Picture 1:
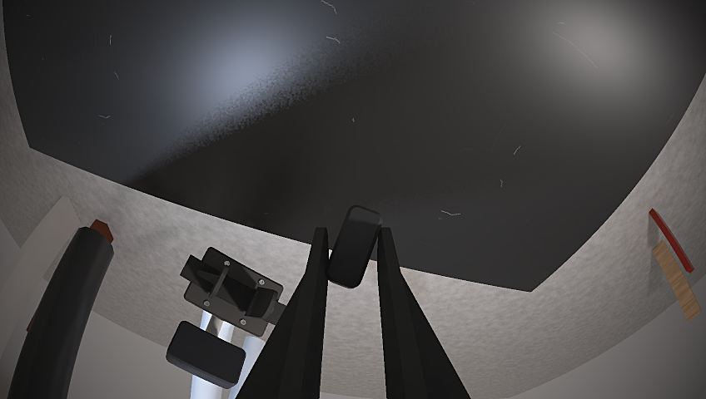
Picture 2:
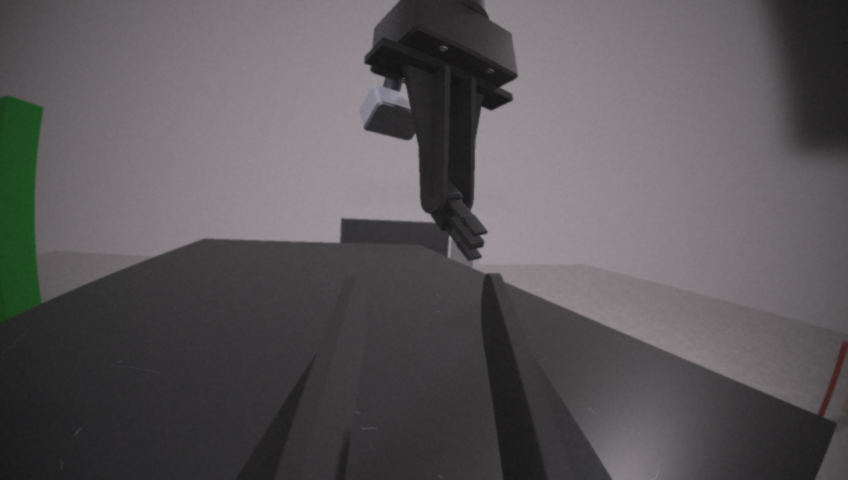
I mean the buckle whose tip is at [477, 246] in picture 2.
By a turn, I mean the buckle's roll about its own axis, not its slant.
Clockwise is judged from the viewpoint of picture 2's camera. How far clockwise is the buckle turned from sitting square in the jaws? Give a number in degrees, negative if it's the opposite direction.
-20
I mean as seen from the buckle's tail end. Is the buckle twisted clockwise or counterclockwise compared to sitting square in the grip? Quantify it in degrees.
Clockwise, 20 degrees
